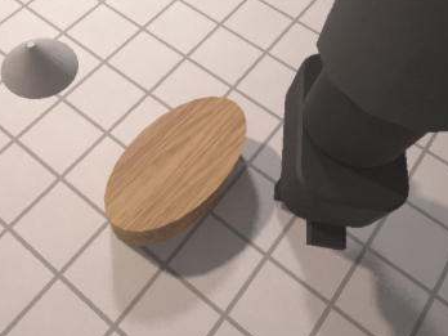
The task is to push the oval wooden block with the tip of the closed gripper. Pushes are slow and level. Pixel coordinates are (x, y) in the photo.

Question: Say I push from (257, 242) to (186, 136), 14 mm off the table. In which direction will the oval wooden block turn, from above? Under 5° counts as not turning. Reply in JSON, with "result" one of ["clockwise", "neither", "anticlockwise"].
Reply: {"result": "anticlockwise"}
